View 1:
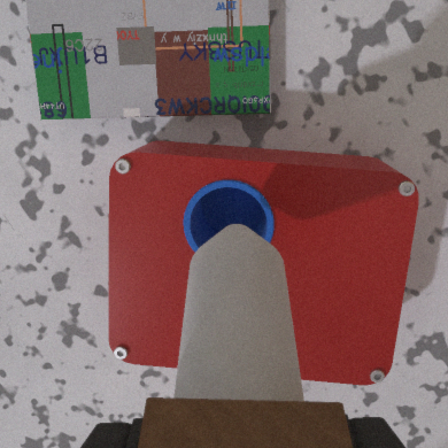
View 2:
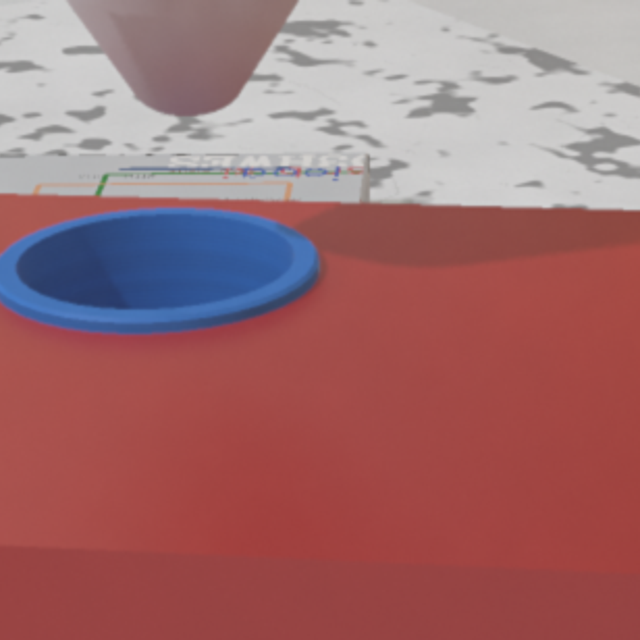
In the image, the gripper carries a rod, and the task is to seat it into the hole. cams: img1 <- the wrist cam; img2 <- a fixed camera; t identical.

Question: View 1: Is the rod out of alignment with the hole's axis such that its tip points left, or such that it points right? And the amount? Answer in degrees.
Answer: left, 7°
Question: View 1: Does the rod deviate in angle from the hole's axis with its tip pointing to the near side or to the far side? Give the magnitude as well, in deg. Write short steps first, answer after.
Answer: If it were straight, the rod would be seen about 19° from end-on
It's seen about 37° from end-on
Its back end leans 37 - 19 = 18° to the far side, so its tip points to the near side
So: near side, 18°
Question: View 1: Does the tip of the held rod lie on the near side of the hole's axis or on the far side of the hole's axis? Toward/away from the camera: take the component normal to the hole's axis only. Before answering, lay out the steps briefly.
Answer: View 1: tip at (236, 237), hole at (228, 225)
View 2: tip at (187, 84), hole at (155, 259)
Let g be the gap along the axis, d the offset away from view 1's camera, and s the offset to the right in view 1
s ≈ 3.7 mm
In view 1 it looks 3.2 mm out along the axis: 0.3 g + 0.95 d - 0.03 s = 3.2
In view 2 it looks 17.4 mm out along the axis: 0.94 g - 0.31 d - 0.13 s = 17.4
Solving: g = 18.3 mm, d = -2.3 mm
So: near side
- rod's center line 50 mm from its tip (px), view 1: (238, 362)
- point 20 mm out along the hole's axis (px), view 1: (223, 242)
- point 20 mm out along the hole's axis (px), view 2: (144, 71)
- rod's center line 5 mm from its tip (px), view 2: (186, 42)
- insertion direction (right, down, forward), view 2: [0.02, 0.90, 0.43]
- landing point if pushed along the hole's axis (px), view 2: (196, 255)
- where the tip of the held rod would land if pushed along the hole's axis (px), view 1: (239, 221)
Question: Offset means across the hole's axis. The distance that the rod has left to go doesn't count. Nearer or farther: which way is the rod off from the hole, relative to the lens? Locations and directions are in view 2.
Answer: Farther
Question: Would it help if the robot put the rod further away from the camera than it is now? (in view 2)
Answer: No
